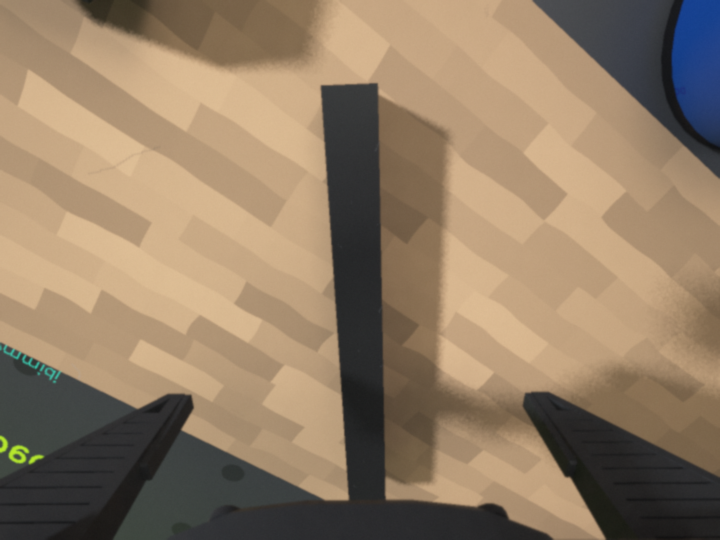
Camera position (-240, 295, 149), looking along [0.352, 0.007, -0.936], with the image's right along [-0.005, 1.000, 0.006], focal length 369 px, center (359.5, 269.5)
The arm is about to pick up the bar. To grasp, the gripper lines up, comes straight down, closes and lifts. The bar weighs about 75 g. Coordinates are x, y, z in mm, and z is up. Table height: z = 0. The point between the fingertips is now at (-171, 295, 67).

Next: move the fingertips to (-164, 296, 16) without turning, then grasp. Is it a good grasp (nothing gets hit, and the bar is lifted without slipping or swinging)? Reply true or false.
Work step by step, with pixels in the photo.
Open fingertips: (249, 329) and (469, 328)
Their height above the table: 16 mm
Way in: clear.
The fingers overlap it by 12 mm from their tips.
Width at the pads: 16 mm
Once gripped, the pads press on it head-on.
Weight: about 75 g
Center of mass: (360, 326), 1 mm horizontally from the middle of where it's gripped
The pads can hold that.
Answer: true
